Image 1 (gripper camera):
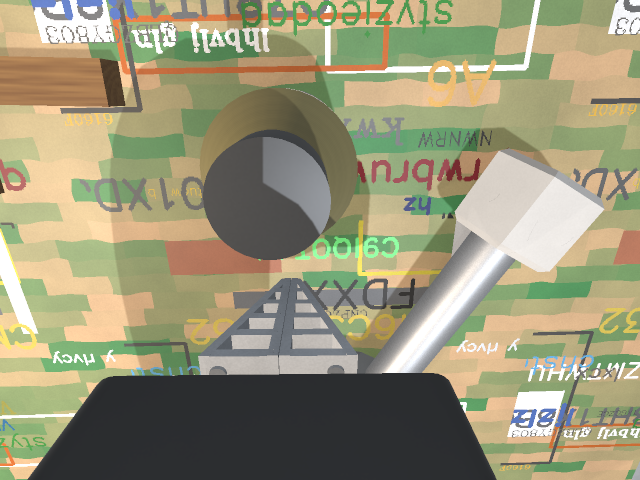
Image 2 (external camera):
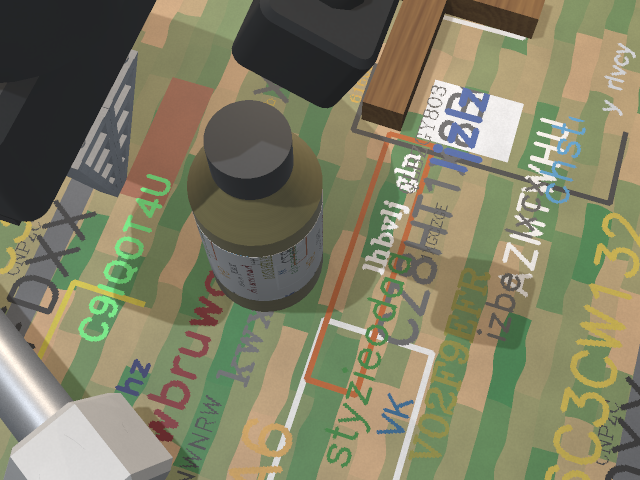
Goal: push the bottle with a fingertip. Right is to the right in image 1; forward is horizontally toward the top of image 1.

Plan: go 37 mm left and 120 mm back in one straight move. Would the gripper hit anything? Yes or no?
No
